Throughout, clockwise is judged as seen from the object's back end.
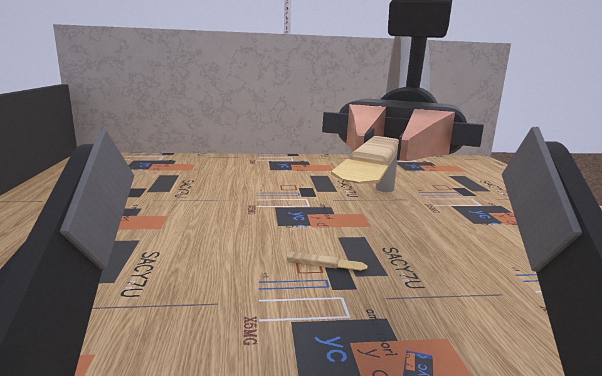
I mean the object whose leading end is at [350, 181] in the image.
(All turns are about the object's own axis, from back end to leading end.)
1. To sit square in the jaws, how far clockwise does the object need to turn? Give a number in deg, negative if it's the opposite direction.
3.1
